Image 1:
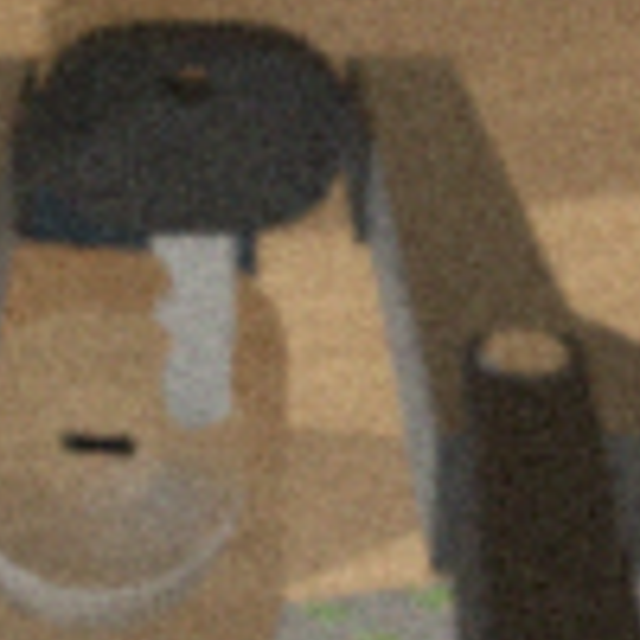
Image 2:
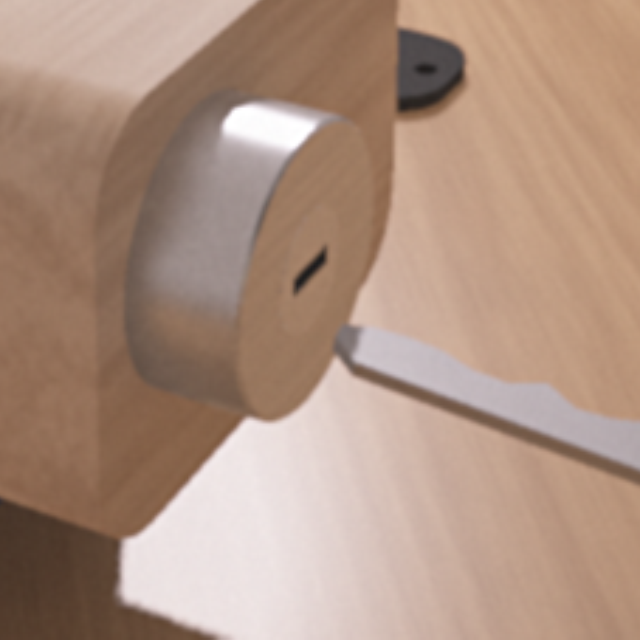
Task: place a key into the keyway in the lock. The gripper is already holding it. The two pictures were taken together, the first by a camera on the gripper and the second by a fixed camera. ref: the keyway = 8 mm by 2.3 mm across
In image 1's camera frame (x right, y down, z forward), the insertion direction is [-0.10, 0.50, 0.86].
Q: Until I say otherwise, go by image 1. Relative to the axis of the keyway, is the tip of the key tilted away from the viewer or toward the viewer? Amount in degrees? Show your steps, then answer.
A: If it were straight, the key would be seen about 22° from end-on
It's seen about 31° from end-on
Its tail end leans 31 - 22 = 9° away from the viewer, so its tip points toward the viewer
Final answer: toward, 9°
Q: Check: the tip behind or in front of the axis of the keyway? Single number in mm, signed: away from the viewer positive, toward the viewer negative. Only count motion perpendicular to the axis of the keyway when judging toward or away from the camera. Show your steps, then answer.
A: Image 1: tip at (192, 421), keyway at (98, 444)
Image 2: tip at (337, 336), keyway at (310, 270)
Let g be the gap along the axis, d the offset away from image 1's camera, and s the offset to the right in image 1
s ≈ 8.8 mm
In image 1 it looks 3.8 mm out along the axis: 0.36 g + 0.93 d - 0.06 s = 3.8
In image 2 it looks 4.2 mm out along the axis: 0.93 g + 0.16 d - 0.33 s = 4.2
Solving: g = 7.3 mm, d = 1.8 mm
Final answer: 1.8
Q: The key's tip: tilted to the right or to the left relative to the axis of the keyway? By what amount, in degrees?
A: right, 7°
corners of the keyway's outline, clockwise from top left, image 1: (61, 431), (137, 437), (136, 458), (59, 452)
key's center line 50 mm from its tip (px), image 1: (192, 98)
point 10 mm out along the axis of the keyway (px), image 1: (104, 409)
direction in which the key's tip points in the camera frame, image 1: [0.00, 0.64, 0.77]
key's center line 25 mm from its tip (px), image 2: (585, 430)
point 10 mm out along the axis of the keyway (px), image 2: (400, 296)
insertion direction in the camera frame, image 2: [-0.85, -0.17, 0.50]
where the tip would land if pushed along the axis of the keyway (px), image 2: (270, 316)
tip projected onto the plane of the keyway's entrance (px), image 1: (184, 446)
